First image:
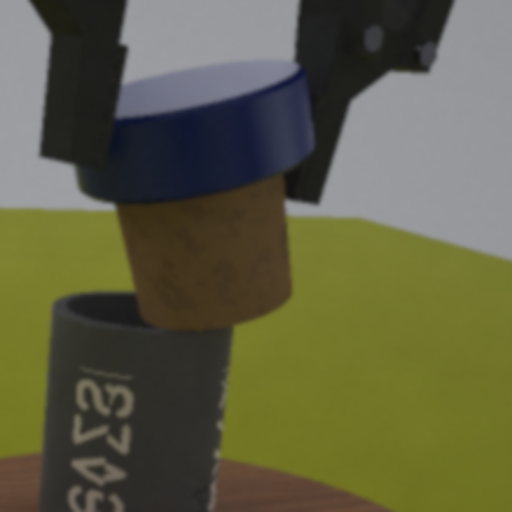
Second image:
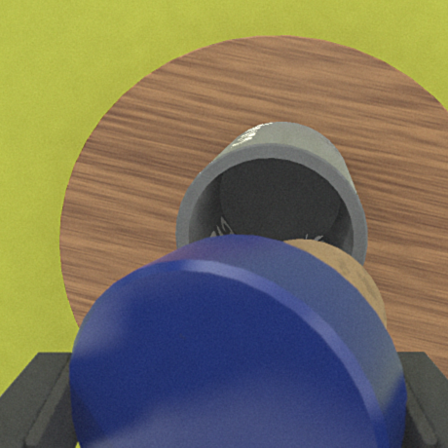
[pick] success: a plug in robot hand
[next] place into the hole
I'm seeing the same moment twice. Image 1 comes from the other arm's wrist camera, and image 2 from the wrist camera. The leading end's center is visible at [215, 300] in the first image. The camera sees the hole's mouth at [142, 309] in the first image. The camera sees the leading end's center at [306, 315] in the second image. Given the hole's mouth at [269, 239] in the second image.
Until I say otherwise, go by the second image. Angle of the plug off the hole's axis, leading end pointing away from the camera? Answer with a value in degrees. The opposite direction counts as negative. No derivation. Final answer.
1

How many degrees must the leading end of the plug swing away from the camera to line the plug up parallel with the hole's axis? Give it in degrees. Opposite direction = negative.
-1

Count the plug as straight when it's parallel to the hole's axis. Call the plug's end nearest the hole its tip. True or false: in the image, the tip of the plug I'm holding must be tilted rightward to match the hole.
False

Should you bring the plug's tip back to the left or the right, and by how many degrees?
The left, 17°

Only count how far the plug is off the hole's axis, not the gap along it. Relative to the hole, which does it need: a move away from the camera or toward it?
toward

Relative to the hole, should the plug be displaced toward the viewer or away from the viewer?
Toward the viewer

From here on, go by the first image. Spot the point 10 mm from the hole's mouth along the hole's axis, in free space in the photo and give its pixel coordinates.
[147, 259]

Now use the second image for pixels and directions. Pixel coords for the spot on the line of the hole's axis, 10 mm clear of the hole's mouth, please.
[265, 257]

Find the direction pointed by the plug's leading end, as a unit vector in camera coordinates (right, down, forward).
[0.40, -0.19, 0.90]

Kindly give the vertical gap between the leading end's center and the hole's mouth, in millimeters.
4.3

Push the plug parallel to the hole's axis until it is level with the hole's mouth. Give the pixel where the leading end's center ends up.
[306, 305]

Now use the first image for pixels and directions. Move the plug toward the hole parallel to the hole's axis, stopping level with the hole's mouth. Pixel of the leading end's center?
[213, 322]

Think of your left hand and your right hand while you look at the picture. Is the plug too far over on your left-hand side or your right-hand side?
It's too far over on the right-hand side.

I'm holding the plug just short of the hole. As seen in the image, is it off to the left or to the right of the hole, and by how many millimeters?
To the right, 13.6 mm
